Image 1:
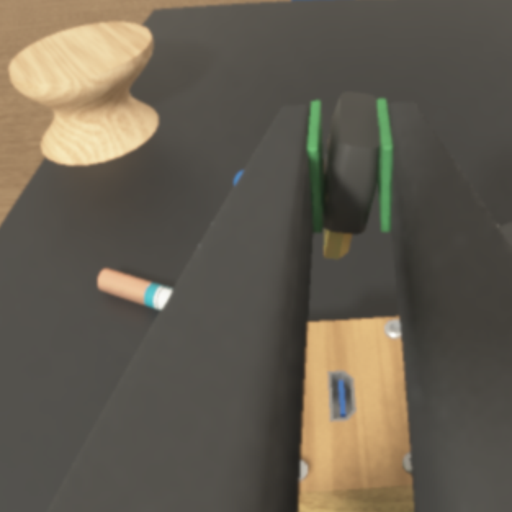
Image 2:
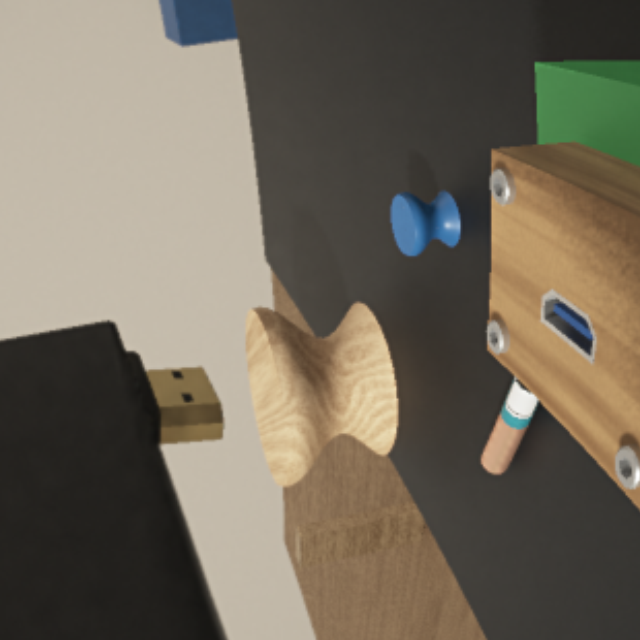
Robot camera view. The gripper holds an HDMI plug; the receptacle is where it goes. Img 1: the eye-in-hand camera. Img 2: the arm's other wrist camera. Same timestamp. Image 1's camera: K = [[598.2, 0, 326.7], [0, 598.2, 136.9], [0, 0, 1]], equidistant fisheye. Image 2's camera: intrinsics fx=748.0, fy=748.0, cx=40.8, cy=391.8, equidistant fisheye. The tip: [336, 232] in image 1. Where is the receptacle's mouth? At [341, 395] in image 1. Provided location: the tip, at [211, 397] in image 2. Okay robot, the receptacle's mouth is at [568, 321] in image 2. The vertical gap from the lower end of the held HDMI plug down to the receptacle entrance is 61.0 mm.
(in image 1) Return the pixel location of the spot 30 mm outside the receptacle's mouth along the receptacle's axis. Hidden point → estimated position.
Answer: [338, 323]
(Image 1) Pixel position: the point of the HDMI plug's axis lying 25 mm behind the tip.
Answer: [357, 127]
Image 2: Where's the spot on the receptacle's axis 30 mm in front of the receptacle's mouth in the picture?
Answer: [406, 351]
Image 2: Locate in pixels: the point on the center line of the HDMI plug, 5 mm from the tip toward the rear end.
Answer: [176, 400]
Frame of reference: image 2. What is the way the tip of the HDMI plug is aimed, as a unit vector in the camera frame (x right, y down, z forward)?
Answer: [1.00, -0.07, 0.04]
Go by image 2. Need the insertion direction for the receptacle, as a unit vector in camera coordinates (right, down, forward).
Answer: [0.98, -0.17, -0.13]
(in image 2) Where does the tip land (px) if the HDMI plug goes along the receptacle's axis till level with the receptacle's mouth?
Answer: [580, 329]
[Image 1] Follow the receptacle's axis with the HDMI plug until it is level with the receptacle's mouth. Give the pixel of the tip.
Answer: [343, 406]
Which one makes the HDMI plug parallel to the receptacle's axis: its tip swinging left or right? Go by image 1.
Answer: right
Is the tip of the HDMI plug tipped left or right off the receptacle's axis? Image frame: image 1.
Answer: left
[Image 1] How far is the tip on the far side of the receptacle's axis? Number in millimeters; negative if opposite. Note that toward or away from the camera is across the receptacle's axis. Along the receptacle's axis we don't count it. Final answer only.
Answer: -4
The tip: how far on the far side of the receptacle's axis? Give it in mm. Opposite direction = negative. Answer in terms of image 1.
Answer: -4
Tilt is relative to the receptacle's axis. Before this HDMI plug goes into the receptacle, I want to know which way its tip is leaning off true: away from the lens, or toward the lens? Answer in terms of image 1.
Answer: Away from the lens
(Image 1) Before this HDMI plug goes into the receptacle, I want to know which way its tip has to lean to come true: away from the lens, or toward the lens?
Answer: Toward the lens
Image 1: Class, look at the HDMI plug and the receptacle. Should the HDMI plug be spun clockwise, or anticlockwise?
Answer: anticlockwise
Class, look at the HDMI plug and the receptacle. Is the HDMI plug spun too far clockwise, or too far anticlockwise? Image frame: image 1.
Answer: clockwise
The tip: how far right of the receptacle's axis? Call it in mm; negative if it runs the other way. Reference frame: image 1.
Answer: 0
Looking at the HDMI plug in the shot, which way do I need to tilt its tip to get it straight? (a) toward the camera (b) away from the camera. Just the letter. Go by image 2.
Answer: a
